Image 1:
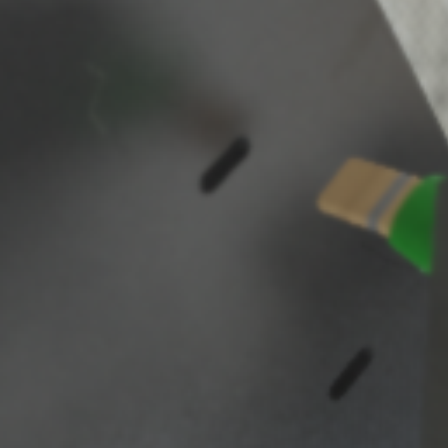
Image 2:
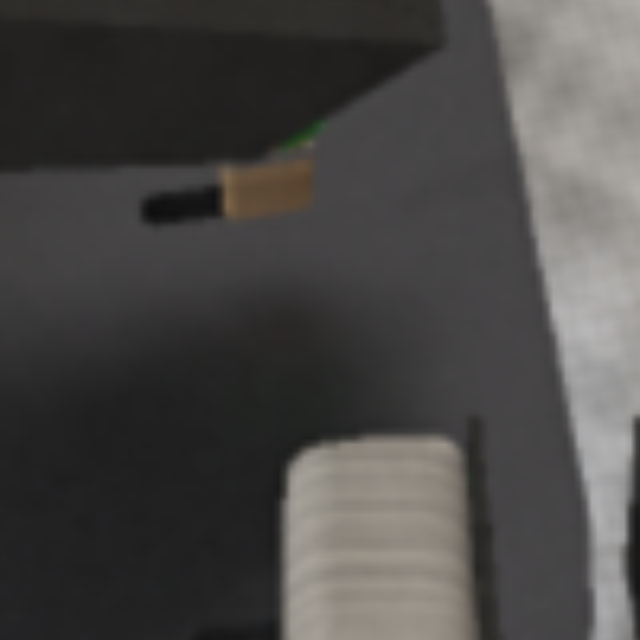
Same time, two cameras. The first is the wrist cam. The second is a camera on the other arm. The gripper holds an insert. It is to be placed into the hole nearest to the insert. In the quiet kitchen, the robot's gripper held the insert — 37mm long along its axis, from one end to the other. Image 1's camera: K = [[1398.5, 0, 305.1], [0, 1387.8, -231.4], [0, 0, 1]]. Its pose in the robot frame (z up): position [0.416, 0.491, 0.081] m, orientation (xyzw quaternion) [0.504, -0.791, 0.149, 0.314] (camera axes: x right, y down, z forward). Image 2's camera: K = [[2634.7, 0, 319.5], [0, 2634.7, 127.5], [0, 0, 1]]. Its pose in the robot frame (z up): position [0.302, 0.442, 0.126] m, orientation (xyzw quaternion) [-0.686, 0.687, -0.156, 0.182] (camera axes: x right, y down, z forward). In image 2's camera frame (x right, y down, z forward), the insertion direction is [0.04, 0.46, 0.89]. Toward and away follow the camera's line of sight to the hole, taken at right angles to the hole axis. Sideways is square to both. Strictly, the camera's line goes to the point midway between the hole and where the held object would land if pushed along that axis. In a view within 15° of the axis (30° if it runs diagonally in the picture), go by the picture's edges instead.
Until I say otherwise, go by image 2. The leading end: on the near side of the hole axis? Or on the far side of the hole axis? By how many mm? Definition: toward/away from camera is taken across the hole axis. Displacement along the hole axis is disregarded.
near side, 3.5 mm
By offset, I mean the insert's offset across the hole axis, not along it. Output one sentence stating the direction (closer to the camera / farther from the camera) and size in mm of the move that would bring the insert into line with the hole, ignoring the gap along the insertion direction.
Move it 3.5 mm farther from the camera.
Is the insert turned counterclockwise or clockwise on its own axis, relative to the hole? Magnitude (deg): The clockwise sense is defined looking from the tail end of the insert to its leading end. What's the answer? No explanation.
counterclockwise, 2°
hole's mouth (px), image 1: [225, 165]
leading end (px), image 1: [337, 183]
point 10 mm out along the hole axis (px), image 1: [320, 211]
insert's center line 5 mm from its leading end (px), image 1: [389, 201]
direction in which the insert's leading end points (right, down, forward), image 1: [-0.65, -0.02, 0.76]
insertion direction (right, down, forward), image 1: [-0.65, -0.08, 0.76]
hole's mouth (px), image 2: [188, 205]
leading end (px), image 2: [269, 204]
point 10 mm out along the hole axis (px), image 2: [171, 112]
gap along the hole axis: 5.8 mm
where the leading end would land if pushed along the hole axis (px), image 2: [275, 255]
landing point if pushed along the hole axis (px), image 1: [283, 158]
